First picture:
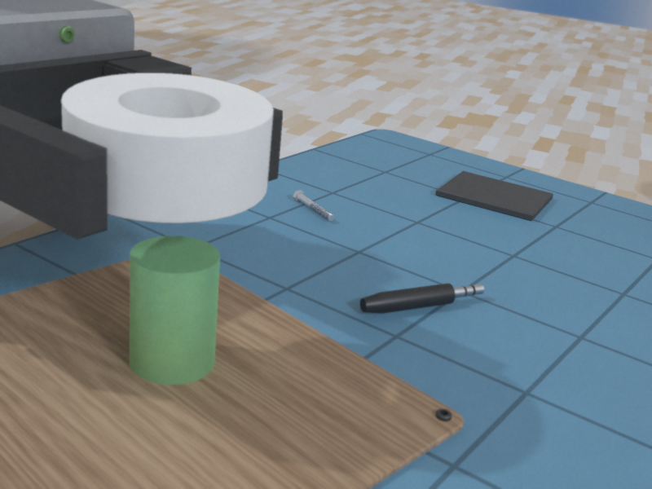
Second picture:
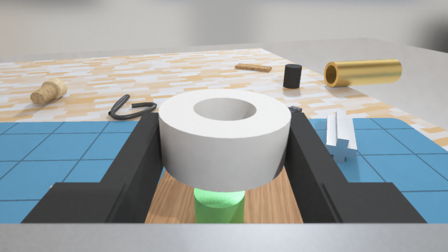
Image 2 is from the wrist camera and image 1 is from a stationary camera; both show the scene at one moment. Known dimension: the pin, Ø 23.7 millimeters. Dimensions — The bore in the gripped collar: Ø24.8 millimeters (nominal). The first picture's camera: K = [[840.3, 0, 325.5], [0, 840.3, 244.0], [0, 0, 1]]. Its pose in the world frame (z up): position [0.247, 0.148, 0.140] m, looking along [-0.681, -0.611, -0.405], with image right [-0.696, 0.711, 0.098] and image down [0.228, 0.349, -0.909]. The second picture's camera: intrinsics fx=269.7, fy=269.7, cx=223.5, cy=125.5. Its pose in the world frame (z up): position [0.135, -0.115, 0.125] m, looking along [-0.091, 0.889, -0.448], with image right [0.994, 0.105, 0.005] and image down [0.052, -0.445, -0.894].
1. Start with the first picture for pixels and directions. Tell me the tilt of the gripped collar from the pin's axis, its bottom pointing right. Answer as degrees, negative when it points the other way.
0
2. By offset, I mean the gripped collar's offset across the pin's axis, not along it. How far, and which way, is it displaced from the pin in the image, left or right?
2.4 mm left
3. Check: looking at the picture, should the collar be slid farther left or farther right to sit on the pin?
Farther right
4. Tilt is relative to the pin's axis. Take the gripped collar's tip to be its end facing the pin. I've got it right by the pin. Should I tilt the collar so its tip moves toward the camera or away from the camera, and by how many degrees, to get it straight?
Tip toward the camera, 2°
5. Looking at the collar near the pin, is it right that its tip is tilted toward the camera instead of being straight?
No
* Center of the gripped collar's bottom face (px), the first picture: (168, 181)
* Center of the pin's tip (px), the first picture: (175, 253)
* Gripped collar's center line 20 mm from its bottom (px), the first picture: (169, 106)
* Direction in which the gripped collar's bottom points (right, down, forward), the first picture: [-0.10, 0.89, 0.44]
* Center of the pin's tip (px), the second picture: (219, 189)
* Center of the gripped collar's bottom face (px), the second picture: (223, 154)
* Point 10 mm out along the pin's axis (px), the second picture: (219, 172)
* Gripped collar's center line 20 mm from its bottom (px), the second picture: (224, 110)
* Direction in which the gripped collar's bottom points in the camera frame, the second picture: [-0.03, 0.91, 0.42]
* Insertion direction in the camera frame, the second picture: [-0.01, 0.89, 0.45]
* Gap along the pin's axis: 20.5 mm
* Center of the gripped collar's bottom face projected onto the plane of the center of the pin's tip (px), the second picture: (223, 192)
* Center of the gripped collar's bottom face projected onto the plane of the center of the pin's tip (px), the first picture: (166, 253)
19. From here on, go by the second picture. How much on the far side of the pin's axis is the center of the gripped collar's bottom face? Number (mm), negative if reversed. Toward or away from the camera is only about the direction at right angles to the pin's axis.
-1.6
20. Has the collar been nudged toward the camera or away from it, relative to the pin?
Toward it
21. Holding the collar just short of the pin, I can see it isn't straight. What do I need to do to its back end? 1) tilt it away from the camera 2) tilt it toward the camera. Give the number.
2
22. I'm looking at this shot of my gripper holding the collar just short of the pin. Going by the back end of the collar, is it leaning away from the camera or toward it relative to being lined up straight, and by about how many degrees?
Away from the camera, 2°
